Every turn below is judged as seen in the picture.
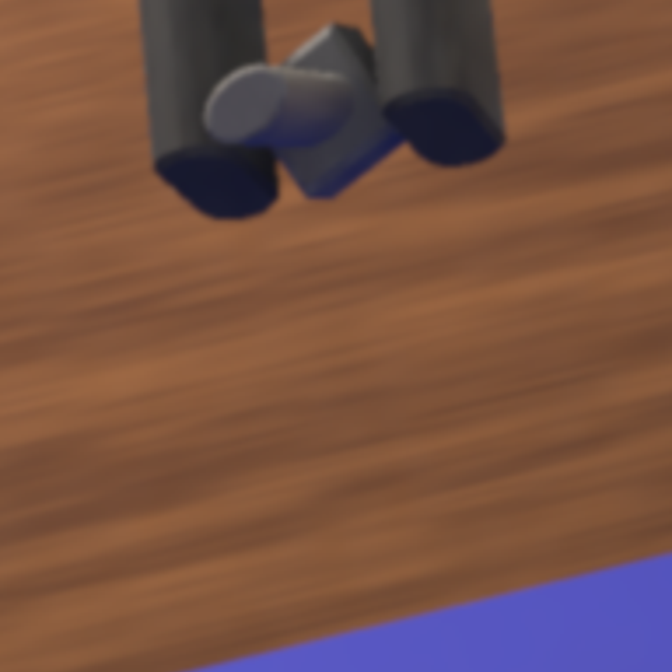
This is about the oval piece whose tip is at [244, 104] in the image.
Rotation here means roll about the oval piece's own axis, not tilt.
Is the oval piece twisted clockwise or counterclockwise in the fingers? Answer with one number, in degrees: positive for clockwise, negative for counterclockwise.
-24
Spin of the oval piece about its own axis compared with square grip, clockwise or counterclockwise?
Counterclockwise
